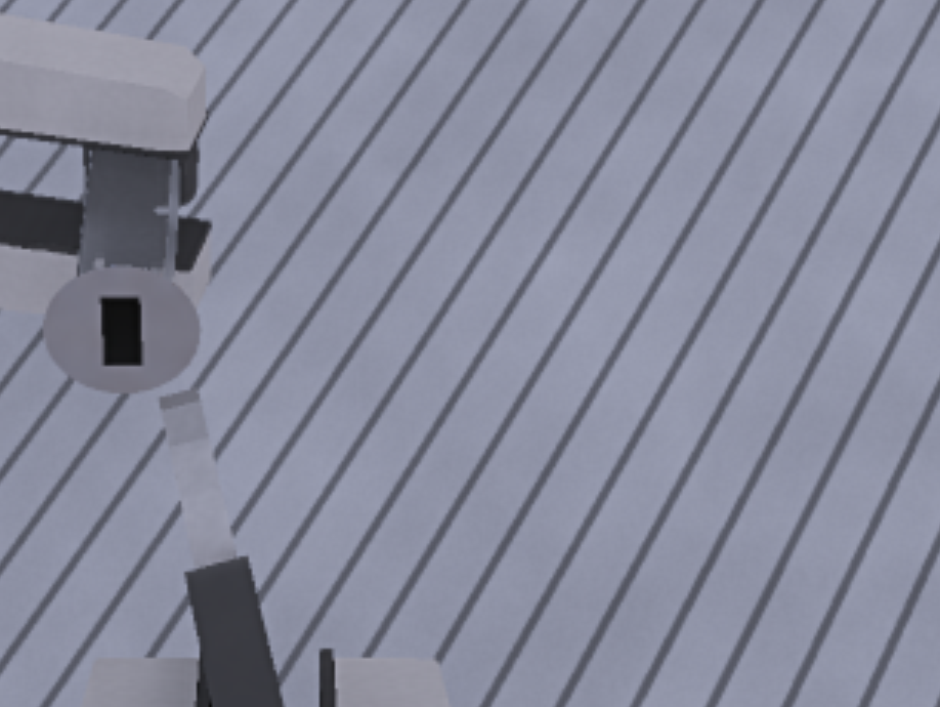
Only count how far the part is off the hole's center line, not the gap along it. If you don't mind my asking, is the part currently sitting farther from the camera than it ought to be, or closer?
closer
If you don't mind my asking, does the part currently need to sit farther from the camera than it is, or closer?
farther
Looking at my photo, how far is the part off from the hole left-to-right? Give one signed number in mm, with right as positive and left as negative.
+4.7 mm
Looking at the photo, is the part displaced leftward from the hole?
No
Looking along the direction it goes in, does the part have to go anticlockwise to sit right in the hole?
No
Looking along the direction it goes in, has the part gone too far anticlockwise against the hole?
Yes
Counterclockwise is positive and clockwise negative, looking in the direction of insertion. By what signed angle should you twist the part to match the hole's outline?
-9°
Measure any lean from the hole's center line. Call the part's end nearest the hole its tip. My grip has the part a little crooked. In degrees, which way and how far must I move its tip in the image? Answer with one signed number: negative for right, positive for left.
-11°
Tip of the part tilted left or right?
Left
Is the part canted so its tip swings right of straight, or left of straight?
Left
